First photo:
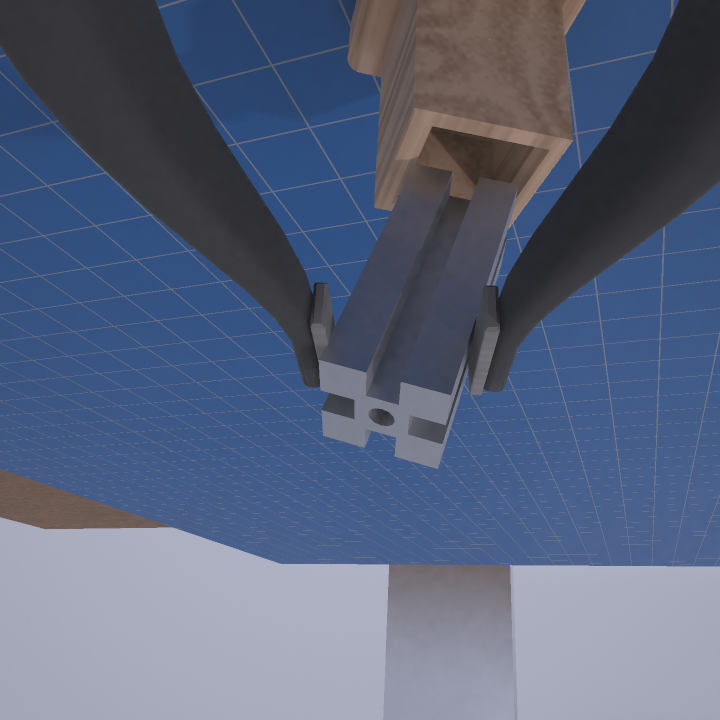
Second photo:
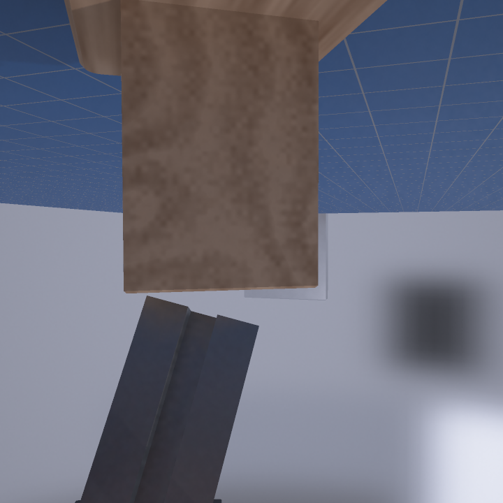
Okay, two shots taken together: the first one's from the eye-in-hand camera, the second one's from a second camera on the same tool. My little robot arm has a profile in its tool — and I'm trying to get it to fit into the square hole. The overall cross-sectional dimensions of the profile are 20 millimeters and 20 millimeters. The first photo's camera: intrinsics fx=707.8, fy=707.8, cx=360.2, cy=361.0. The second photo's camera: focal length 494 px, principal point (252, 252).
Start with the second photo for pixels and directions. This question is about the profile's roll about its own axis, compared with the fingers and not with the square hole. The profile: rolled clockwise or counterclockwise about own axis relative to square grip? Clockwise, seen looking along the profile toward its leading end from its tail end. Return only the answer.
Clockwise

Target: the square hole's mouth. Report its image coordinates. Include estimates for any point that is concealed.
(209, 282)

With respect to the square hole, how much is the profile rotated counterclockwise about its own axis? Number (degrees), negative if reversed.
15

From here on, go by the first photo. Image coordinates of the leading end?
(459, 216)

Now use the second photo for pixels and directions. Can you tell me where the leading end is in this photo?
(206, 317)

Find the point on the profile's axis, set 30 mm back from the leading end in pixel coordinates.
(158, 482)

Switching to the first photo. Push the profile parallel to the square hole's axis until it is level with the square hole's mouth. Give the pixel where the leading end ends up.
(459, 187)

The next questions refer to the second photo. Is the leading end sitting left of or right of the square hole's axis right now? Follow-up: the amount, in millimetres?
Left, 0.6 mm

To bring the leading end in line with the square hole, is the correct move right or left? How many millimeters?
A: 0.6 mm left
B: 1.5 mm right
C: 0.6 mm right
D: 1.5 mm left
C

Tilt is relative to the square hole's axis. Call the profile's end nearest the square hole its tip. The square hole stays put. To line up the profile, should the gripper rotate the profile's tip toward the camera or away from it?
Rotate the tip 15° toward the camera.

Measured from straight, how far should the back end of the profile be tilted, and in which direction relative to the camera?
15°, away from the camera

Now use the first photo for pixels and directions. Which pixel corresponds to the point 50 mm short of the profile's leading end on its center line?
(384, 409)

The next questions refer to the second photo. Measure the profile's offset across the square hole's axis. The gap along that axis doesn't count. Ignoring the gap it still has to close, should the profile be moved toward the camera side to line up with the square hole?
Yes

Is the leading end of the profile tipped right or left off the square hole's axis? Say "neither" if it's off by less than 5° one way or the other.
Right

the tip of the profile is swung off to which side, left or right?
right

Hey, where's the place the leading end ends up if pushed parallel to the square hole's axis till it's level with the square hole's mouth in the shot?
(206, 280)

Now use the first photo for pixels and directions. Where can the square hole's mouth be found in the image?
(465, 178)

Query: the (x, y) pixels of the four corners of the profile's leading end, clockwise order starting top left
(415, 163), (518, 184), (501, 265), (408, 243)

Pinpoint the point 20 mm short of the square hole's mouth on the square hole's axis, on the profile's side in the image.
(466, 264)

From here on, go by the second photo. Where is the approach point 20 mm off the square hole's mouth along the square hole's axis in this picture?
(209, 389)

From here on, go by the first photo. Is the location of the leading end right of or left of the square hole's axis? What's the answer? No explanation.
Left
